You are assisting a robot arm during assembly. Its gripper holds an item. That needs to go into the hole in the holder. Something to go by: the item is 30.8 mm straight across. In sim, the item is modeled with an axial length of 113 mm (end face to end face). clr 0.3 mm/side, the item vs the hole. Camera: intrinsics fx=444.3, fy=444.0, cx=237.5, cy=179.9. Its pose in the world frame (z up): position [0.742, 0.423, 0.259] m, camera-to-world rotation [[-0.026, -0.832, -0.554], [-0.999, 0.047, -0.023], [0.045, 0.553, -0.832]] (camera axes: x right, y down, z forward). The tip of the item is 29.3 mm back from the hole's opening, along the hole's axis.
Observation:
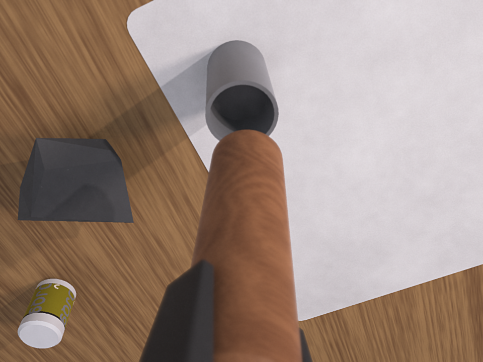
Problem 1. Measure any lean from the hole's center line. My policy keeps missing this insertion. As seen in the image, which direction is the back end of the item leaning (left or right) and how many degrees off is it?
Left, 5 degrees

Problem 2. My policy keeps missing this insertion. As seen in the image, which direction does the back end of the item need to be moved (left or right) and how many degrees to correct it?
Right, 5 degrees

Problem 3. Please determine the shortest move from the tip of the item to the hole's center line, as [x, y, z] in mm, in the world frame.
[7.4, 0.6, 0.0]

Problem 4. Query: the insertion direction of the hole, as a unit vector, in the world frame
[0.00, 0.00, -1.00]

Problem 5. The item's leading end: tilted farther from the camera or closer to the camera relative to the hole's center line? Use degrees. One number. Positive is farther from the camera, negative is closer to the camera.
3

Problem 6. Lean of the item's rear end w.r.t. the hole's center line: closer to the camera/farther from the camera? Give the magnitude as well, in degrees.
closer, 3°

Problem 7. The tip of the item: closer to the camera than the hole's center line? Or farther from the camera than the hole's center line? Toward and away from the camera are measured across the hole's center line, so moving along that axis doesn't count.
farther

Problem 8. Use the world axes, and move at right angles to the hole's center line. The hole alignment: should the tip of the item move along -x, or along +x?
+x

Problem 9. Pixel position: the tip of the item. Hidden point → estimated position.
(247, 159)

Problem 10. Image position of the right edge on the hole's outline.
(274, 111)

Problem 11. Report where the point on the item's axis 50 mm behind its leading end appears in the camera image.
(243, 230)

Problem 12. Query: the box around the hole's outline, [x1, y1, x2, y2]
[209, 84, 274, 143]

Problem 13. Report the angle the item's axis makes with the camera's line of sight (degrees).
29°

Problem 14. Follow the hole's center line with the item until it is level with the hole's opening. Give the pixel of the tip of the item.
(243, 129)

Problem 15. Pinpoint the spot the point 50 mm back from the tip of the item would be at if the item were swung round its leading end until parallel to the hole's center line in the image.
(256, 235)
